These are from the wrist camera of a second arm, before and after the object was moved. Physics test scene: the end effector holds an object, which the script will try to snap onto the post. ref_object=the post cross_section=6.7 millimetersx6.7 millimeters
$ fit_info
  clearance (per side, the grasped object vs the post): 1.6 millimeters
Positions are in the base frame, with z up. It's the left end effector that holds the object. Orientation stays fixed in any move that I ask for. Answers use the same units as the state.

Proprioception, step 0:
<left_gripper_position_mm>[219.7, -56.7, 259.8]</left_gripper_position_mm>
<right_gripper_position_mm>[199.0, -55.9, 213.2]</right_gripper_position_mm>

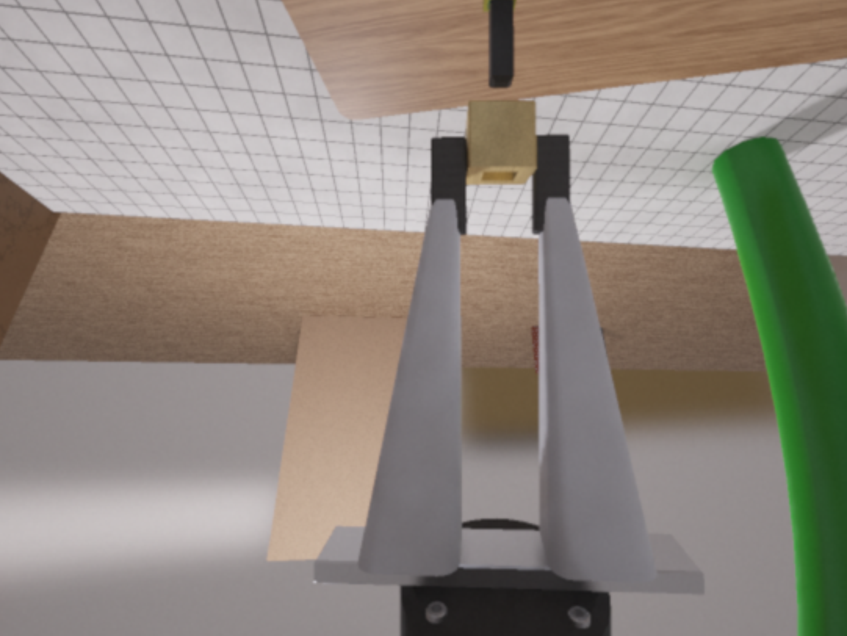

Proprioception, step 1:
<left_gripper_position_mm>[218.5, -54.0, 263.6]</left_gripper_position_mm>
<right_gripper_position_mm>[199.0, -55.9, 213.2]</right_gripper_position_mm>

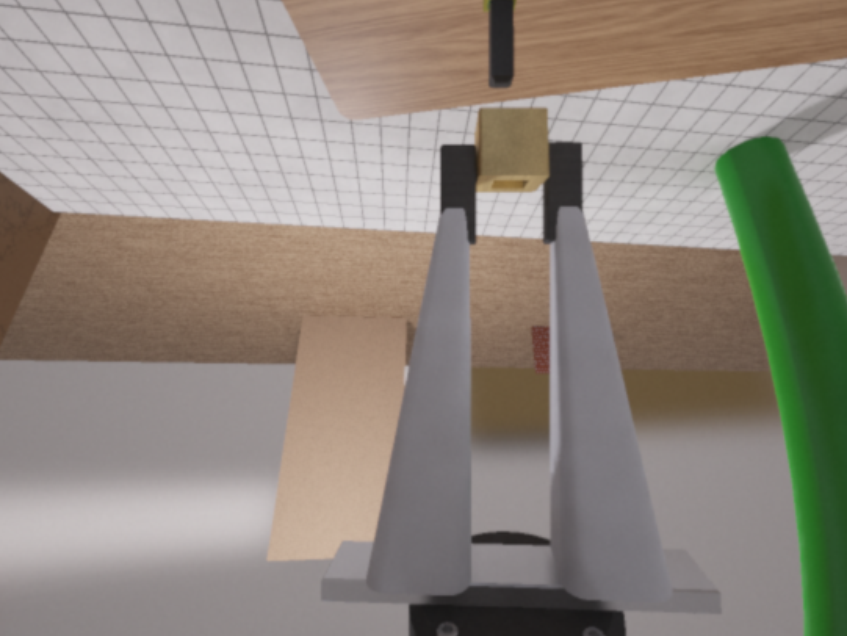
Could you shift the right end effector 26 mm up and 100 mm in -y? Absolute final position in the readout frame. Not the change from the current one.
[199.0, -155.9, 239.2]
